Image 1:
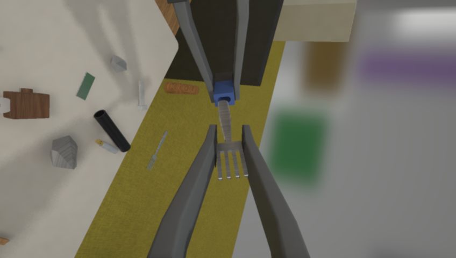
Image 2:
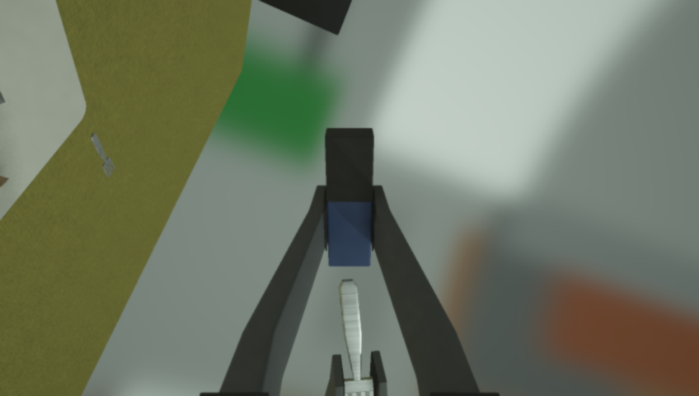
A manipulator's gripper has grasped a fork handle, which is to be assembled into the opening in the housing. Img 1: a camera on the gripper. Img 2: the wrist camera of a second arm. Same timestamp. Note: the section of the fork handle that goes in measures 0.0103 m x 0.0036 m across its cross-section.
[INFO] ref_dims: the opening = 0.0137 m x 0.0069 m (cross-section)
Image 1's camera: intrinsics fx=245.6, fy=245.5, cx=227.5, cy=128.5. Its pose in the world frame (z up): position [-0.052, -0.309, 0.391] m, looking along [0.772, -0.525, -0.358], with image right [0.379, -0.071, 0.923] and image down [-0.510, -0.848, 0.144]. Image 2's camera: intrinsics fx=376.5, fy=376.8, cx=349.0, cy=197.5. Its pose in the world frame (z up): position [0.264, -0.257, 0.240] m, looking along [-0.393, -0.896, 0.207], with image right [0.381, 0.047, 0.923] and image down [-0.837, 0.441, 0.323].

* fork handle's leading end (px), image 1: (222, 101)
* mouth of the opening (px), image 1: (224, 99)
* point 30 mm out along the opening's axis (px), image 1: (223, 113)
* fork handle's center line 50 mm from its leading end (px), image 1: (226, 126)
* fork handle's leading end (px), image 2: (347, 280)
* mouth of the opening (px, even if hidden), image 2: (349, 258)
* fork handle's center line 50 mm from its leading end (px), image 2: (354, 349)
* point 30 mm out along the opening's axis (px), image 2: (349, 302)
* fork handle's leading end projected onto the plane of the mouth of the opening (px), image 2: (347, 262)
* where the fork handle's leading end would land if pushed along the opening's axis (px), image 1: (222, 96)
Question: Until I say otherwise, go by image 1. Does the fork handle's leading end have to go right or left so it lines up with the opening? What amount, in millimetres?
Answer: right, 1.7 mm
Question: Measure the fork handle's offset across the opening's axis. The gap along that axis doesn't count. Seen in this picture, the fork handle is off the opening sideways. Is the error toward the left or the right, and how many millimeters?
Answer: Toward the left, 1.7 mm
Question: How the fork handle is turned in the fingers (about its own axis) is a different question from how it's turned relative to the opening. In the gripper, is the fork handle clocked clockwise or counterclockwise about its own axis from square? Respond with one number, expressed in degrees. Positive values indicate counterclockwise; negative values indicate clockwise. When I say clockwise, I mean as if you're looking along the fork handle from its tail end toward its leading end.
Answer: +5
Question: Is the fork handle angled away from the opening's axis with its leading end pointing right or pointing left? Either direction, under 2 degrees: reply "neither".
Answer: left
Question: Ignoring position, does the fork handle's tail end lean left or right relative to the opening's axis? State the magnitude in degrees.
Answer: right, 4 degrees
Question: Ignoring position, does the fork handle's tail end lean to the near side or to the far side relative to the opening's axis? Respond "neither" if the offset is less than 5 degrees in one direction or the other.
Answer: neither
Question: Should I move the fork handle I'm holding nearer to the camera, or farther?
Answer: I should move it farther.
